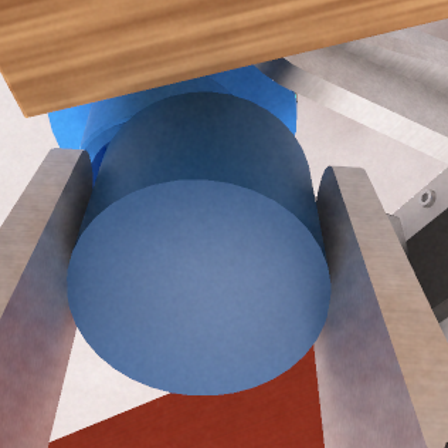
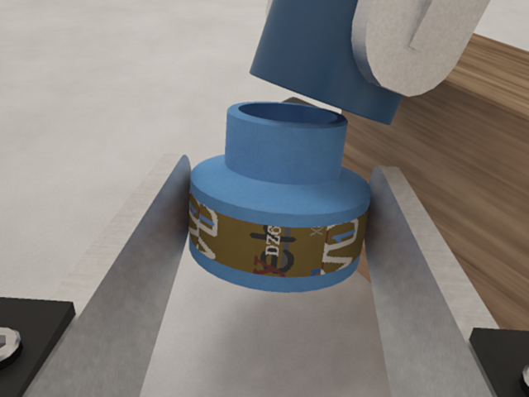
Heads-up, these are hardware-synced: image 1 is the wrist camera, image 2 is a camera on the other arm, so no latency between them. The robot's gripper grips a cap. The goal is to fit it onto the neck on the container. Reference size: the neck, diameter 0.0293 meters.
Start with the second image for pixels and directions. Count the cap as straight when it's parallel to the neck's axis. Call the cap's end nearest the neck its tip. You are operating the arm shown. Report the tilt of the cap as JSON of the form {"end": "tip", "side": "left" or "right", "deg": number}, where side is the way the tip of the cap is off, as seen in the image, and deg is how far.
{"end": "tip", "side": "left", "deg": 14}

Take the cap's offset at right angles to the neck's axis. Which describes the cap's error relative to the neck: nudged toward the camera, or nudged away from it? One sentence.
It's nudged toward the camera.

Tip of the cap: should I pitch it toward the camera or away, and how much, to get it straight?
Away, 6°

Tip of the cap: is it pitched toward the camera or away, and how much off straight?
Toward, 6°

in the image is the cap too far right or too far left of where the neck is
too far right

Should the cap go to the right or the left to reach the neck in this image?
The left

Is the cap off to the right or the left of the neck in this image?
The right
